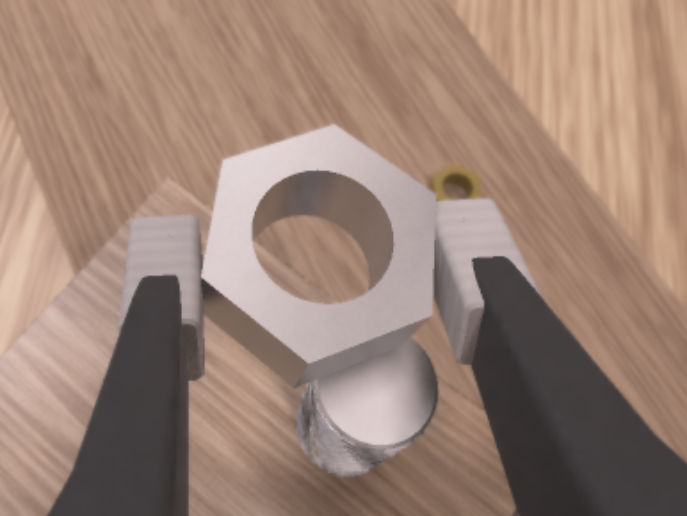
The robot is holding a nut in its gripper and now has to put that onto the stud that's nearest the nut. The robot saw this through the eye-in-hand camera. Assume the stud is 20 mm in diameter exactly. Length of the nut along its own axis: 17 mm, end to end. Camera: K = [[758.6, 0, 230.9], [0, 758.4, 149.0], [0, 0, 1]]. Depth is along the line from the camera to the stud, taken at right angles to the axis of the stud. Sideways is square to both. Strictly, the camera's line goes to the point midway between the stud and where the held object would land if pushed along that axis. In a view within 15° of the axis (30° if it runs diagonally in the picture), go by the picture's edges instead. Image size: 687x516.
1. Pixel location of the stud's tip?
(376, 382)

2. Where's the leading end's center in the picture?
(306, 273)

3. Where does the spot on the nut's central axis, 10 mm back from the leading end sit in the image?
(315, 251)

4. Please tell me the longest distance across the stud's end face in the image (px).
124

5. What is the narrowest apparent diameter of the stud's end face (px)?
113

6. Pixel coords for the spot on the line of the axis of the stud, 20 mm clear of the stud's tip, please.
(398, 353)

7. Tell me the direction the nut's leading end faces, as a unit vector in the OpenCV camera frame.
[-0.05, 0.47, 0.88]

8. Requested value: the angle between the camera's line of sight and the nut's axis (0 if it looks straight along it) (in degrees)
21

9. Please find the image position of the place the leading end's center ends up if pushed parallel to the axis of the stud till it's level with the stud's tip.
(305, 278)

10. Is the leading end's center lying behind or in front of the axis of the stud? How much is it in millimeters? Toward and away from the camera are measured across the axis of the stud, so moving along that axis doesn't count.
10.9 mm behind

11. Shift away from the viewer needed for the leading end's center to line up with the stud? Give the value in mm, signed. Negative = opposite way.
-10.9

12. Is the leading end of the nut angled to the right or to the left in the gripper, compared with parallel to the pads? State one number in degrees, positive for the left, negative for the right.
+4

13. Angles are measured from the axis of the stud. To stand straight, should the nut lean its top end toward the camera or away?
toward
